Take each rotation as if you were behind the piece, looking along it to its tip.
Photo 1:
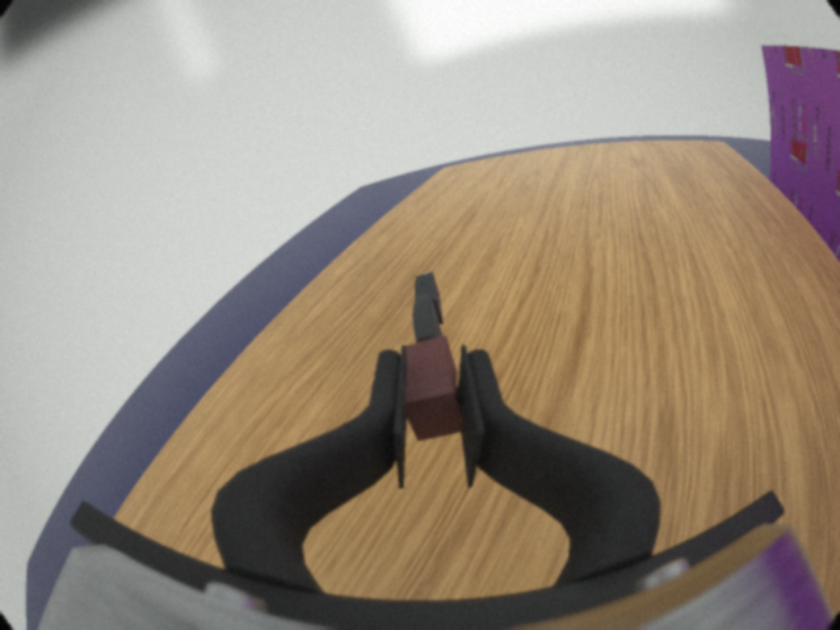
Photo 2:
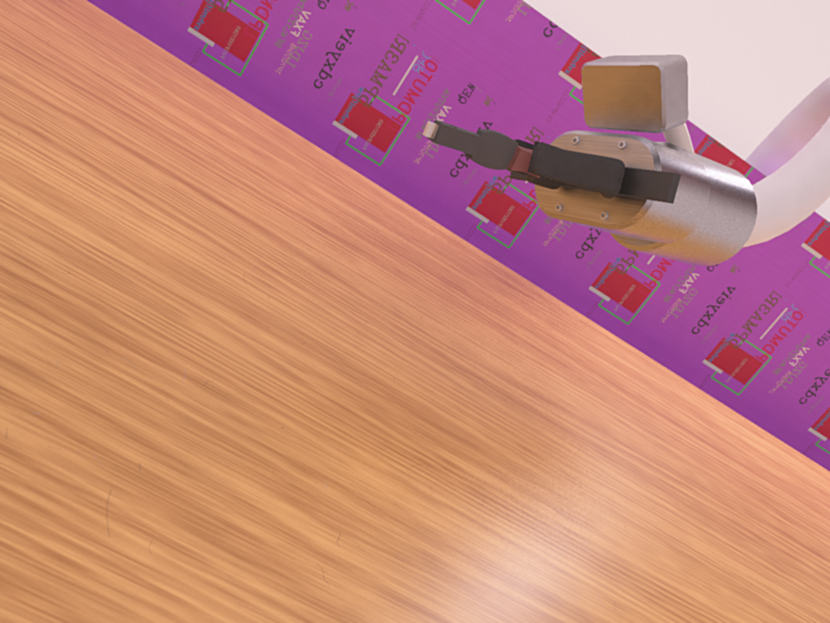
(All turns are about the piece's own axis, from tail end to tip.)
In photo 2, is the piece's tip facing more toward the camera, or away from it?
Toward

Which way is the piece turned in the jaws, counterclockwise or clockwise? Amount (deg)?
Counterclockwise, 17 deg

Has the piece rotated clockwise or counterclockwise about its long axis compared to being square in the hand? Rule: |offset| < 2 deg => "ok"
Counterclockwise
